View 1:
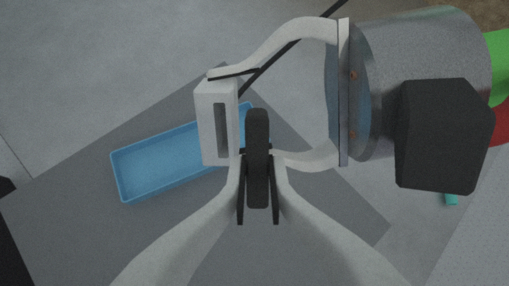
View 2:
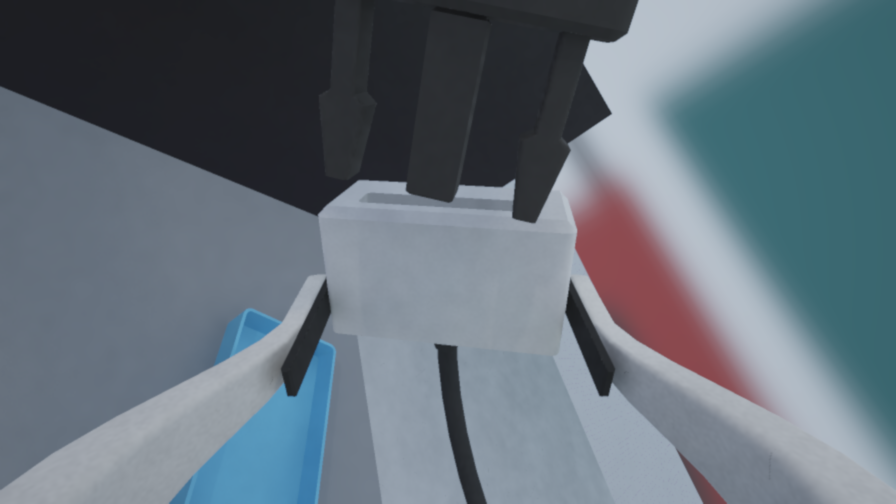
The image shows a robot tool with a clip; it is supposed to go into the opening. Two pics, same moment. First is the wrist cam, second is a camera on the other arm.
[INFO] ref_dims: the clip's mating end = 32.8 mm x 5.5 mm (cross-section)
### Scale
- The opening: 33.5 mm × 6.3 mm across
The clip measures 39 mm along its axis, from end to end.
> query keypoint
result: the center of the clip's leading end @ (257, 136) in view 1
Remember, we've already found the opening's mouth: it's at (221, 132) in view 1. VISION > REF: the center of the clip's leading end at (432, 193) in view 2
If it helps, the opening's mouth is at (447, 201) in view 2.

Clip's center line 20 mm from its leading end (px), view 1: (257, 149)
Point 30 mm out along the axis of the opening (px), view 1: (212, 161)
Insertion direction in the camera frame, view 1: [0.00, -0.46, 0.89]
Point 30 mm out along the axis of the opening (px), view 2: (448, 22)
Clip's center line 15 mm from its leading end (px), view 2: (451, 80)
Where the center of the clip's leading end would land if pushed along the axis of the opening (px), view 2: (432, 243)
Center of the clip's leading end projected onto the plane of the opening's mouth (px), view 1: (257, 130)
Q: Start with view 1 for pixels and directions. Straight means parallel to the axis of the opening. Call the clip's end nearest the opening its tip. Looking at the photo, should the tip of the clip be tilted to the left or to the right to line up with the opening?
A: To the left.
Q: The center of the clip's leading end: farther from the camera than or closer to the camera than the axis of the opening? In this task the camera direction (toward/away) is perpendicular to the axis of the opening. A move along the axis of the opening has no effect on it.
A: Closer
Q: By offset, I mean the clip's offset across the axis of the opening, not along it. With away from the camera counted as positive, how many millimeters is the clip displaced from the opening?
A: -4.3 mm
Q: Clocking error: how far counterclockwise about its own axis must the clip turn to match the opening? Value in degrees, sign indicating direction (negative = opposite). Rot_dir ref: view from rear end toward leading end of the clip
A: 0
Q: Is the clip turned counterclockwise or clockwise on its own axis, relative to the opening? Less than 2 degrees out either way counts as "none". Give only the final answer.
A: none
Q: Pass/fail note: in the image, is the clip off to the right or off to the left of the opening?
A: Off to the right
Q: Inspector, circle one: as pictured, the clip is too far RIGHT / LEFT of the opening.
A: Right
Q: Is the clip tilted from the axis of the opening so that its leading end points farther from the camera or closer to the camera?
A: Farther
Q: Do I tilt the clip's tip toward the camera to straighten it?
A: Yes.
